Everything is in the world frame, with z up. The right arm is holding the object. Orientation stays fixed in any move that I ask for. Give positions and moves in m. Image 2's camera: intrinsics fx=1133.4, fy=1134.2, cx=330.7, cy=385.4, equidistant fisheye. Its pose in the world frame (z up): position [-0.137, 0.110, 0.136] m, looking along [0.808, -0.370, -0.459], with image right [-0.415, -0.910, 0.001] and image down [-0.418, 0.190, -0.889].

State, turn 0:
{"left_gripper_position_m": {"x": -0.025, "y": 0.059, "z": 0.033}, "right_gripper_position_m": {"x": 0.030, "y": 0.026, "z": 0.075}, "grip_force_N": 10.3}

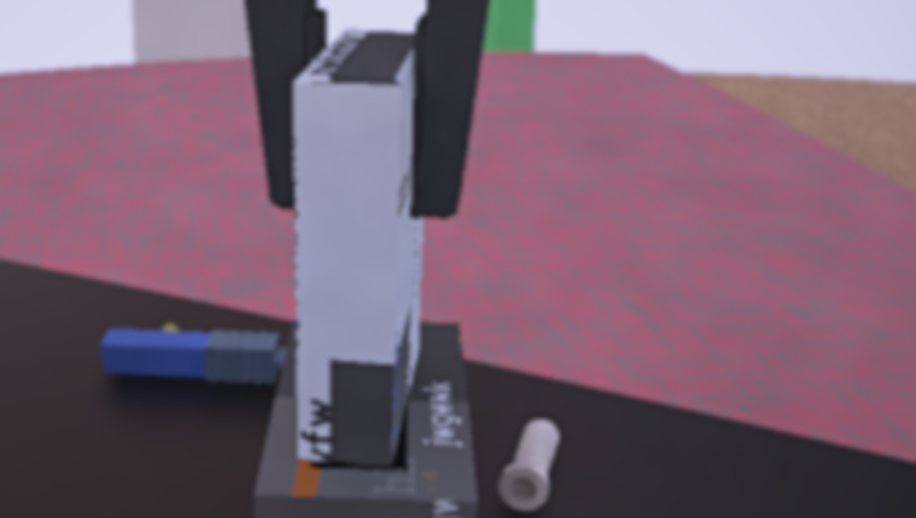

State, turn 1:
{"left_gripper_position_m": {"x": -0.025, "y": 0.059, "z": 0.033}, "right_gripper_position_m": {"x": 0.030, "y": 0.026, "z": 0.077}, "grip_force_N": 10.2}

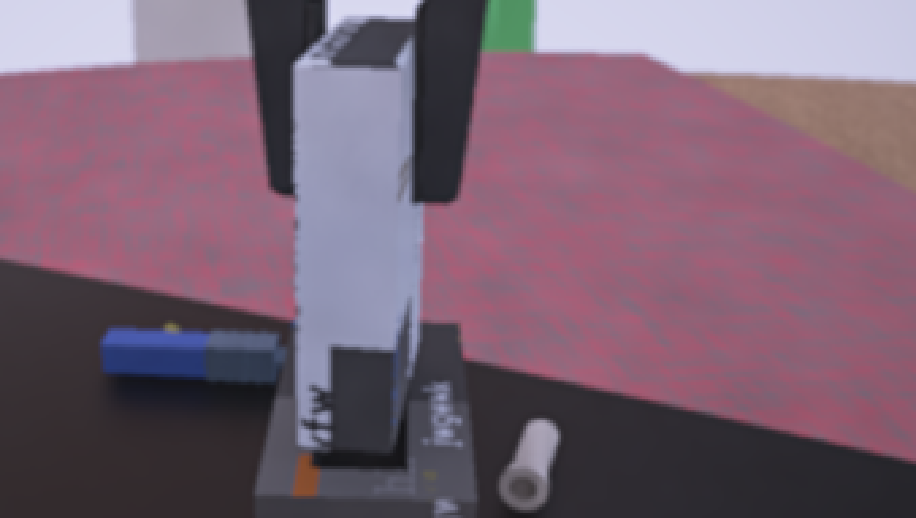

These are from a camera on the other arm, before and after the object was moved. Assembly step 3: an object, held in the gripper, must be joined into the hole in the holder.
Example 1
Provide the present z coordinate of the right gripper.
0.077
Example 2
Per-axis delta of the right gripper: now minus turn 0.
{"x": 0.000, "y": 0.000, "z": 0.002}
